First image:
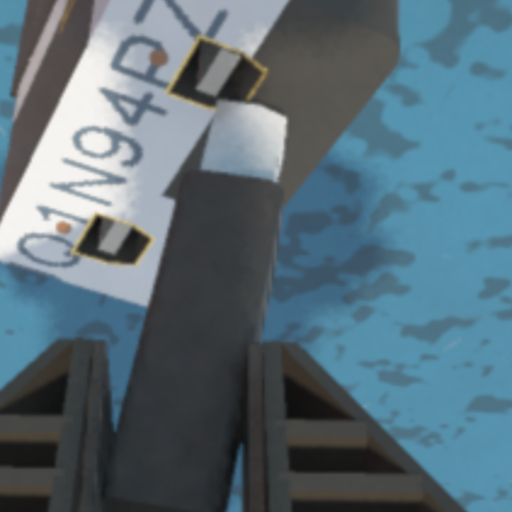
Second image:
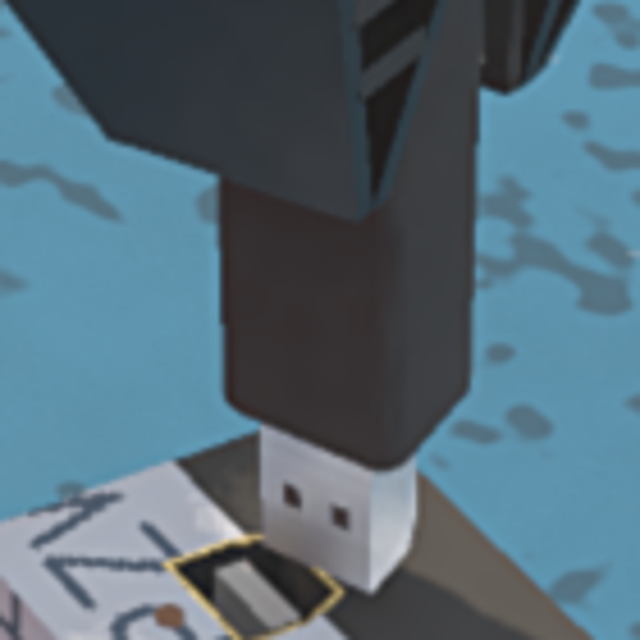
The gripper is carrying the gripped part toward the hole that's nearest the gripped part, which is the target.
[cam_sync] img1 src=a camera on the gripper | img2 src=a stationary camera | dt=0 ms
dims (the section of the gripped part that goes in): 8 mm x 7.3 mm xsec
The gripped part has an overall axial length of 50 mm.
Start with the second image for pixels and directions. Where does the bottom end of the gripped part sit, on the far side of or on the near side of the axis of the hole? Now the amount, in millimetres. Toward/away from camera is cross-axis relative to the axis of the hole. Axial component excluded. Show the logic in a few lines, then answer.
The second image: tip at (347, 536), hole at (259, 584)
The first image: tip at (251, 130), hole at (218, 78)
Let g be the gap along the axis, d the offset away from the second image's camera, and s the offset to the right in the second image
s ≈ 5.2 mm
In the second image it looks 3.6 mm out along the axis: 0.76 g + 0.65 d - 0.01 s = 3.6
In the first image it looks 5.1 mm out along the axis: 0.7 g - 0.36 d + 0.62 s = 5.1
Solving: g = 3.5 mm, d = 1.6 mm
So: 1.6 mm to the far side
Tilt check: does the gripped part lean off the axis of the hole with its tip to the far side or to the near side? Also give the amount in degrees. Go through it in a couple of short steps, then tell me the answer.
If it were straight, the gripped part would be seen about 50° from end-on
It's seen about 45° from end-on
Its back end leans 50 - 45 = 5° to the near side, so its tip points to the far side
So: 5° to the far side
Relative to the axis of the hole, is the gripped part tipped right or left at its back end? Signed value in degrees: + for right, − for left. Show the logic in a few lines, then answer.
Tip at (347, 536)
20 mm back along its center line: (347, 298)
If it were straight, that would be at (378, 280)
The difference has a component of 29.0 px left
At about 16.76 px/mm, that's 29.0 / 16.76 = 1.7 mm
Its back end leans asin(1.7 / 20) = 5° that way, so its tip points right
So: -5
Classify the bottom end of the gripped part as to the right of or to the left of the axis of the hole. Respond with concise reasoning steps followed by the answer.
Tip at (347, 536), hole at (259, 584)
Gap along the axis ≈ 3.5 mm
Pushed straight in, it lands at (342, 578)
Its miss has a component of 82.1 px right
Scale that way ≈ 15.74 px/mm
Offset = 82.1 / 15.74 = 5.2 mm
So: right
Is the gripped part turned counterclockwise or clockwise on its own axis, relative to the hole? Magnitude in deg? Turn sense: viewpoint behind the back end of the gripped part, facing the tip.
24° counterclockwise
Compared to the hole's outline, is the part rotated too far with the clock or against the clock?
against
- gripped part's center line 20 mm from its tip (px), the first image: (218, 275)
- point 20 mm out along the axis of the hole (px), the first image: (207, 227)
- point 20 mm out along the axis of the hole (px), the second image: (284, 332)
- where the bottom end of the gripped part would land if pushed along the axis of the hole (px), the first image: (252, 106)
